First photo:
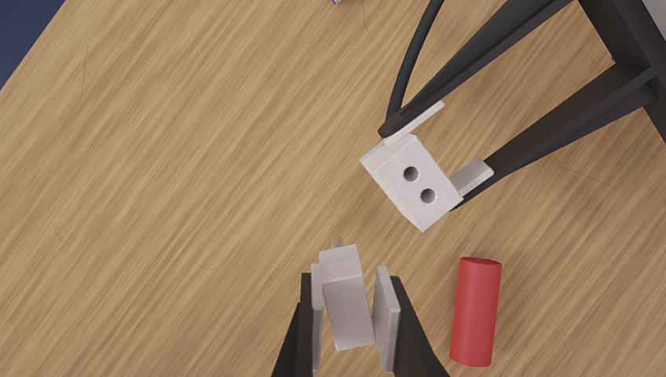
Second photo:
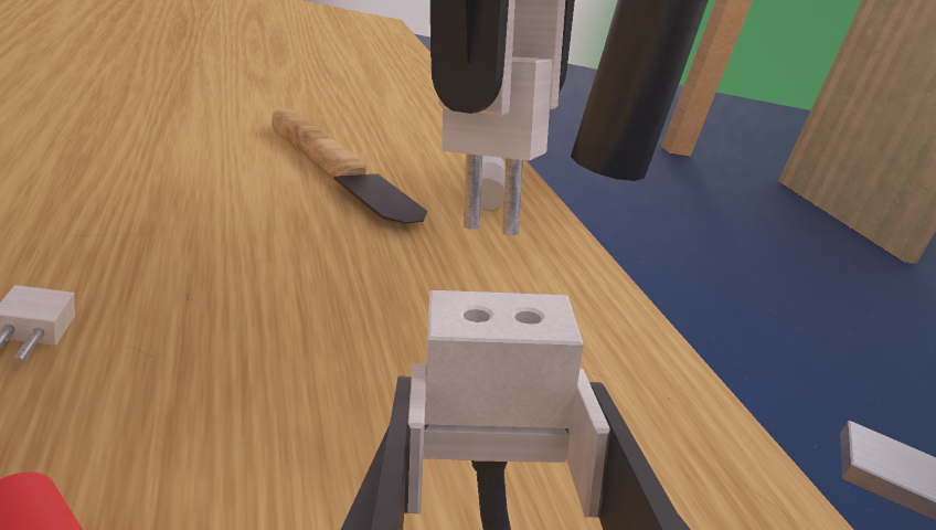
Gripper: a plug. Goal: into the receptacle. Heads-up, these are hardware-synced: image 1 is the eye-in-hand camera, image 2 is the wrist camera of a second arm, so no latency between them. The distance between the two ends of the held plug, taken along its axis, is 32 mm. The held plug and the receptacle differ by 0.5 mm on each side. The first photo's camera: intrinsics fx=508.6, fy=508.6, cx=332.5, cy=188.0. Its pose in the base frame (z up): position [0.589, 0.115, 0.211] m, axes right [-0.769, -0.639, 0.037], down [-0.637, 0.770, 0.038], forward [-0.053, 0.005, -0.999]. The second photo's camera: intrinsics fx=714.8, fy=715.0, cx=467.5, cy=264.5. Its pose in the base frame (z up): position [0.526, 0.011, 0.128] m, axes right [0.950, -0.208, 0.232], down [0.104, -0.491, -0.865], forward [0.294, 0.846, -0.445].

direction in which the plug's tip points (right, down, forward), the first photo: [-0.05, -0.28, 0.96]
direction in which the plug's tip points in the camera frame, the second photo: [-0.03, 0.94, 0.33]
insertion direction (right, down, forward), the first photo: [-0.13, -0.18, 0.97]
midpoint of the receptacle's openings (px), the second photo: (502, 314)
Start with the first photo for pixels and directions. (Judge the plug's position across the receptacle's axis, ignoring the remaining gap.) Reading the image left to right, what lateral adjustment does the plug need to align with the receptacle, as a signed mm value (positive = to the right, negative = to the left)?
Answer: +22.2 mm
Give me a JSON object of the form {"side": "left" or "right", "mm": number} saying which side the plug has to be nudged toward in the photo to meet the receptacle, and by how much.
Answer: {"side": "right", "mm": 22.2}
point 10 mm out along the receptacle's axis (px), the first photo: (431, 192)
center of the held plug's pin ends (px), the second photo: (490, 229)
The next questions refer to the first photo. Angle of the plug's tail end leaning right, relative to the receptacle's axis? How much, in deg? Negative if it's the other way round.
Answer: -5
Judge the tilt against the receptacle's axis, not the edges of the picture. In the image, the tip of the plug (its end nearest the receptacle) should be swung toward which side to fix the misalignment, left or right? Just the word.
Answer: left
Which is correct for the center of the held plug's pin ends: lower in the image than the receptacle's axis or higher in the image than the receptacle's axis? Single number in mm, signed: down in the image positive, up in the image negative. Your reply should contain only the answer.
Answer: +18.2
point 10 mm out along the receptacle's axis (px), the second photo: (508, 256)
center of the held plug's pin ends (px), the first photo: (340, 254)
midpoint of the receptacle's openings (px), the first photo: (420, 185)
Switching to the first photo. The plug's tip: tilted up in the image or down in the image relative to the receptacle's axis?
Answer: up
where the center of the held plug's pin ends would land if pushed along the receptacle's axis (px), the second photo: (490, 237)
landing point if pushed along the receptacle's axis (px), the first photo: (339, 252)
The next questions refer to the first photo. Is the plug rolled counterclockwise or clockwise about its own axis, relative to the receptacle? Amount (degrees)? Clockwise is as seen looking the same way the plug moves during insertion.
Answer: clockwise, 26°
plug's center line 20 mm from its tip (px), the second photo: (495, 123)
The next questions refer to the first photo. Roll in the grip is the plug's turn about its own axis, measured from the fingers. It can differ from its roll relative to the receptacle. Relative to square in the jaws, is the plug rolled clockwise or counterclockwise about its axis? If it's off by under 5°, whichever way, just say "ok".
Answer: counterclockwise
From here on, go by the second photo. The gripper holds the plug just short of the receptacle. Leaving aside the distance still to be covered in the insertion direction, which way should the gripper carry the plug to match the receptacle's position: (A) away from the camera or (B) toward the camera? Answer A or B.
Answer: B
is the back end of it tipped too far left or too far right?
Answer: left
